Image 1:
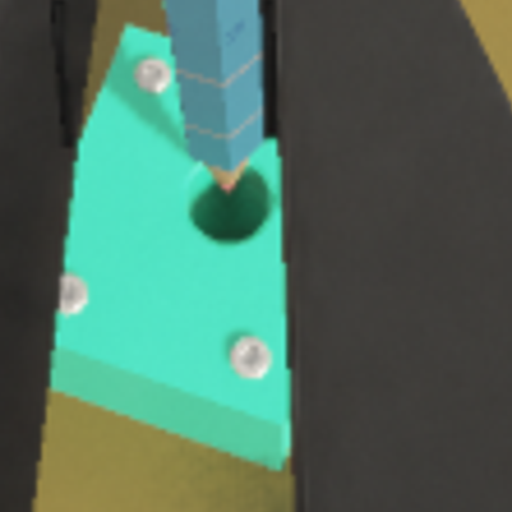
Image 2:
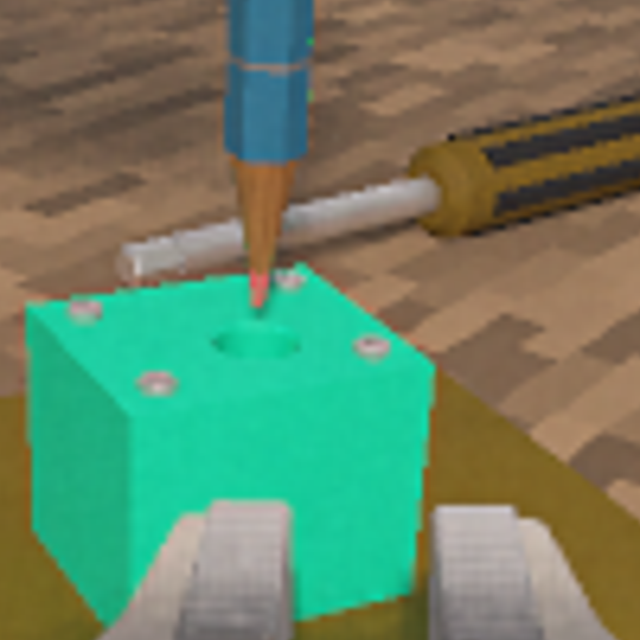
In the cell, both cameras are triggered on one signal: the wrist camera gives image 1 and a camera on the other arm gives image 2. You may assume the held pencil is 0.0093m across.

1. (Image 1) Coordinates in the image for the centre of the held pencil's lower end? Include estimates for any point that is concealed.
(227, 186)

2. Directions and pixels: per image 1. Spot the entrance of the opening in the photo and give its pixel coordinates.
(228, 198)

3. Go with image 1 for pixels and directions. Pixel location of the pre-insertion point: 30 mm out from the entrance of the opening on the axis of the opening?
(219, 108)

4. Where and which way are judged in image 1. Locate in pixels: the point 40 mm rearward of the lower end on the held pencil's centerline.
(215, 53)

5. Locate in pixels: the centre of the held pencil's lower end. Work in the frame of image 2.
(258, 307)

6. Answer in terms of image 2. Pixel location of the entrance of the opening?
(255, 339)

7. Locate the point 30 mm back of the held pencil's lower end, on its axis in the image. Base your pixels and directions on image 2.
(269, 50)

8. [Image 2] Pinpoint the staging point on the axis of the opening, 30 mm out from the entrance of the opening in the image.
(266, 89)

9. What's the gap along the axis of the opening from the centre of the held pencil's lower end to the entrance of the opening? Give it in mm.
4 mm

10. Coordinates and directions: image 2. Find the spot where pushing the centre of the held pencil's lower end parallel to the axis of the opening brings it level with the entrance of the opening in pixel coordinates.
(256, 339)

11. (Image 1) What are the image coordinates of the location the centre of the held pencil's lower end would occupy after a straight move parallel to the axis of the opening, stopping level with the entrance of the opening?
(229, 197)

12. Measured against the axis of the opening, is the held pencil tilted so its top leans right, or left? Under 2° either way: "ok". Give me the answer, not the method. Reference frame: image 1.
ok

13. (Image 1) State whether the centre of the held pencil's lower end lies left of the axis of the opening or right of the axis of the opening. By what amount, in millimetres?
0 mm
